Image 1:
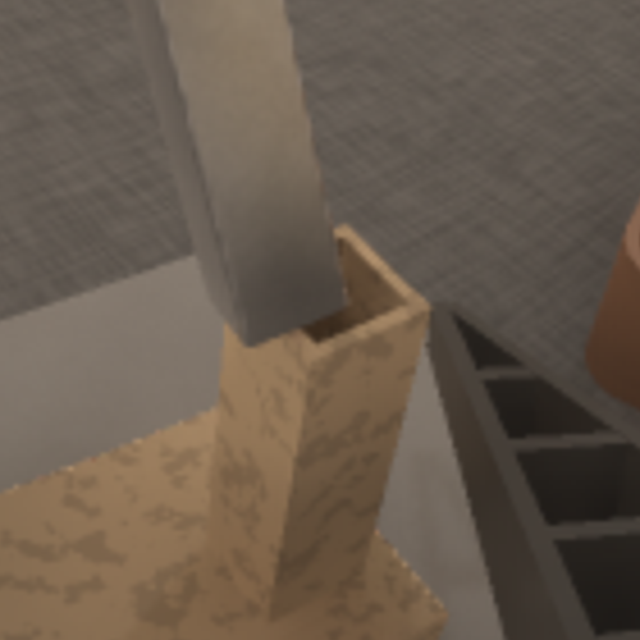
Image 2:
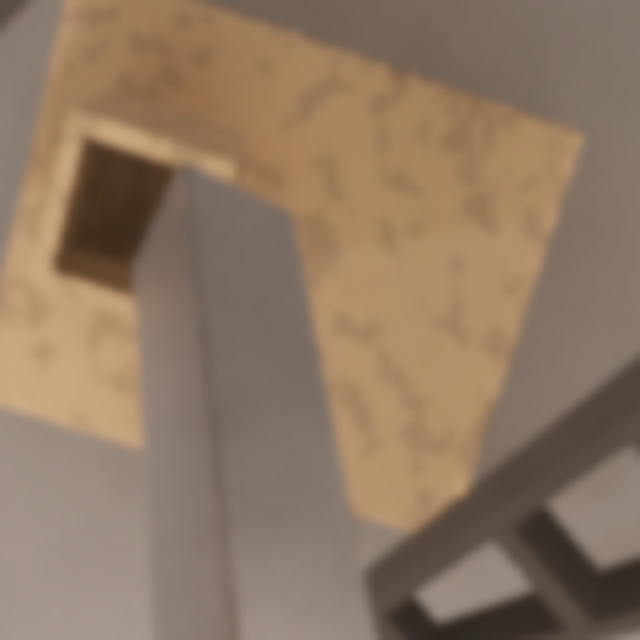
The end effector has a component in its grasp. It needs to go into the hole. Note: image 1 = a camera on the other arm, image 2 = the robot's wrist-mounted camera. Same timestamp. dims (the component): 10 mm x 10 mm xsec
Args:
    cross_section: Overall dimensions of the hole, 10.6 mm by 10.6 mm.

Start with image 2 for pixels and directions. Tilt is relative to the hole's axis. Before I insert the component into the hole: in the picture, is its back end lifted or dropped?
Dropped
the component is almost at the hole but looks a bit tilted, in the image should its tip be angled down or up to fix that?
its tip should be angled down.
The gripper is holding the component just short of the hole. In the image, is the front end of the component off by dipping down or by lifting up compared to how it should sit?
up
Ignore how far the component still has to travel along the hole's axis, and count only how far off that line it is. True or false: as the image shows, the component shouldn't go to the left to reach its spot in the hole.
False
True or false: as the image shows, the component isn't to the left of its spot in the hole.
True
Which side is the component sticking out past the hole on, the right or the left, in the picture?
right
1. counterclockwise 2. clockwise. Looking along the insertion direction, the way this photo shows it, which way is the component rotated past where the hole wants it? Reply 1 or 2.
2
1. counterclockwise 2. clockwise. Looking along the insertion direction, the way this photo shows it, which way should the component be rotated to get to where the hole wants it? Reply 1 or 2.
1
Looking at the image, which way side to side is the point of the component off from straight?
Left
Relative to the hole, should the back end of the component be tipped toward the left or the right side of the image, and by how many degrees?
Toward the left side, 4 degrees
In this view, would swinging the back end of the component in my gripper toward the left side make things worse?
No
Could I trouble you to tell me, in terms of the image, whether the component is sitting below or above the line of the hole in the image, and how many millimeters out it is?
Below, 1 mm
